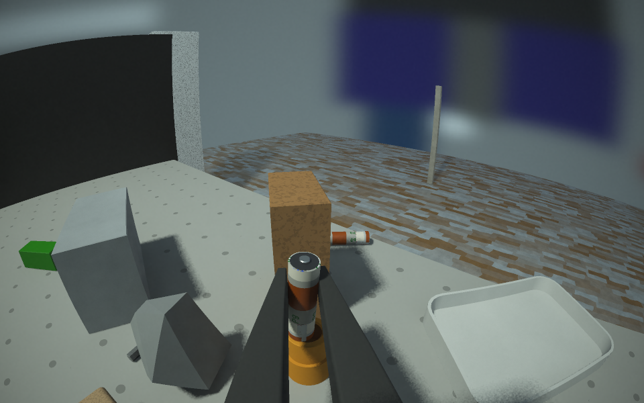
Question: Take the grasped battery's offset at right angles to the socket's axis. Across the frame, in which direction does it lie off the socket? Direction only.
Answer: left
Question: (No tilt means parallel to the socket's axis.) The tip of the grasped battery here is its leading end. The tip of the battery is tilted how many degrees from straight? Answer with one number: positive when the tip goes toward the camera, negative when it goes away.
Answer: -5°
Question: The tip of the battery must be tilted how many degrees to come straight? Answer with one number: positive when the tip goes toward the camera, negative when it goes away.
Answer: +5°
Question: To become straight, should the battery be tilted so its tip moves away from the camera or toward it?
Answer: It should be tilted so its tip moves toward the camera.
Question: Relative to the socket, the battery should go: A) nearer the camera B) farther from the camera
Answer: B
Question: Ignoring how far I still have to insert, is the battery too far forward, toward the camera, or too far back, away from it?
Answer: It's too far forward.
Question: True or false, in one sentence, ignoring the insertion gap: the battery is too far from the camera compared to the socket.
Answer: False, it is not too far from the camera.
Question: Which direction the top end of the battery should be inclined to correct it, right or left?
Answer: It should be inclined to the left.
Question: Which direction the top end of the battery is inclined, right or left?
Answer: It is inclined to the right.
